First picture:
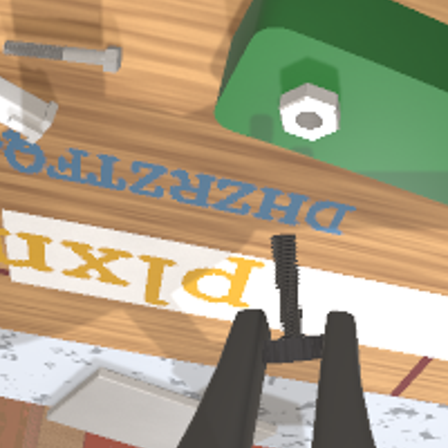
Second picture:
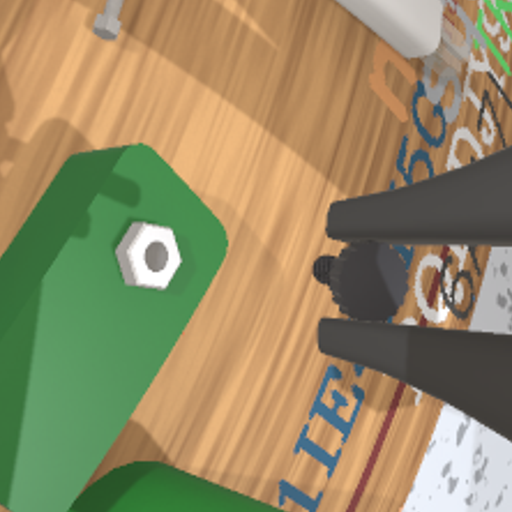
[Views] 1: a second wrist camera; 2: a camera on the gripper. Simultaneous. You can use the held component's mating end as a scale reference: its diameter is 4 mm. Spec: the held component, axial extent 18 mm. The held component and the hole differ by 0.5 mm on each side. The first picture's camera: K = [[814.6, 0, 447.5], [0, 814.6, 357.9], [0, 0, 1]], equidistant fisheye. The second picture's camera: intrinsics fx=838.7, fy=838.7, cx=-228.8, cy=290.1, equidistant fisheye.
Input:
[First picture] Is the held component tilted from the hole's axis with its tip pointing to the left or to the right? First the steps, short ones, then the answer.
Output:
Tip at (283, 235)
10 mm back along its center line: (289, 304)
If it were straight, that would be at (275, 295)
The difference has a component of 14.7 px to the right
At about 7.0 px/mm, that's 14.7 / 7.0 = 2.1 mm
Its tail end leans asin(2.1 / 10) = 12° that way, so its tip points to the left
=> Left
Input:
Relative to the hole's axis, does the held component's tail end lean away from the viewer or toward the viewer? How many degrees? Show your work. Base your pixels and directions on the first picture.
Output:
If it were straight, the held component would be seen about 56° from end-on
It's seen about 84° from end-on
Its tail end leans 84 - 56 = 28° away from the viewer, so its tip points toward the viewer
=> Away, 28°
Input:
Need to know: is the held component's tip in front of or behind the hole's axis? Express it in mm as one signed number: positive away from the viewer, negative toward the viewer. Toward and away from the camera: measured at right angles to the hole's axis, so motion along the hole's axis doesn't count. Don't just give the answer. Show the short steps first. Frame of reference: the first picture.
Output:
The first picture: tip at (283, 235), hole at (309, 120)
The second picture: tip at (324, 269), hole at (156, 256)
Let g be the gap along the axis, d the offset away from the first picture's camera, and s the offset to the right in the first picture
s ≈ -1.7 mm
In the first picture it looks 17.0 mm out along the axis: 0.74 g + 0.67 d + 0.01 s = 17.0
In the second picture it looks 24.0 mm out along the axis: 0.61 g - 0.75 d - 0.24 s = 24.0
Solving: g = 29.6 mm, d = -7.3 mm
=> -7.3
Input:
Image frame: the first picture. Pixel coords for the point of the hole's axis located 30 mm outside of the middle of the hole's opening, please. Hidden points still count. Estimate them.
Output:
(290, 265)
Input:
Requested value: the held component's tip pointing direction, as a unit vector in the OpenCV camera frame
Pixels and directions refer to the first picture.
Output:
[-0.10, -0.99, -0.06]
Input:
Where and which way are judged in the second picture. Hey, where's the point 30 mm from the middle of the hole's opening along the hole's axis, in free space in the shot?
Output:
(292, 263)
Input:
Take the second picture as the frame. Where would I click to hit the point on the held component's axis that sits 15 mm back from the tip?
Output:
(364, 280)
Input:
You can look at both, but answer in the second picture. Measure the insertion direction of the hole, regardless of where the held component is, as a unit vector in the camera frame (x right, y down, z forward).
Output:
[-0.20, -0.06, 0.98]
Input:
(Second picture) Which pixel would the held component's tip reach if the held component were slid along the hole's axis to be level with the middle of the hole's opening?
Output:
(191, 261)
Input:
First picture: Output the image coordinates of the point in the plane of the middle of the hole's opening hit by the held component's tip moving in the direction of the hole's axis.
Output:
(303, 90)
